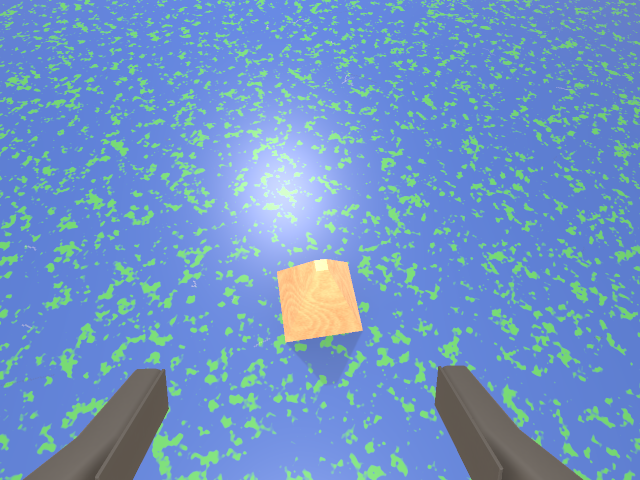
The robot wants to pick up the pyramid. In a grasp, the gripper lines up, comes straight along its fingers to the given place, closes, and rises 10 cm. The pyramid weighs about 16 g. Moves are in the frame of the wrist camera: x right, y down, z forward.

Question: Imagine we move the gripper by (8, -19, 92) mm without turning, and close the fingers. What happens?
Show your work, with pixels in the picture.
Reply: Open fingertips: (255, 281) and (398, 281)
Their height above the table: 20 mm
Way in: clear.
The fingers overlap it by 17 mm from their tips.
Width at the pads: 27 mm
Once gripped, the pads press on it about 25° from head-on.
Weight: about 16 g
Center of mass: (319, 291)
The pads can hold that.
Answer: It's held firmly, and lifts cleanly.

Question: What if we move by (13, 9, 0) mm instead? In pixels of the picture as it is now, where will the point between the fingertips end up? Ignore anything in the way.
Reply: (352, 420)

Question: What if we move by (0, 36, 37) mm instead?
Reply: (307, 448)
